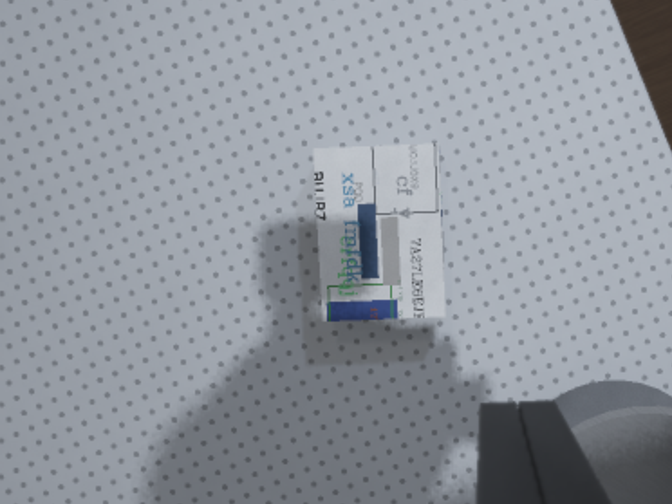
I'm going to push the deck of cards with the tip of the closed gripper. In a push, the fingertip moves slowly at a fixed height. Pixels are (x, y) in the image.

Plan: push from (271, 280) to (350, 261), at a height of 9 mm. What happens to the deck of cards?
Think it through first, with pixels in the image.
In the image, it goes mostly right.
The center of mass is at (382, 231).
The push's line passes below the center of mass.
Pushing right, below the center of mass, turns it counterclockwise.
Answer: It slides, and turns counterclockwise by about 5° (seen from above).
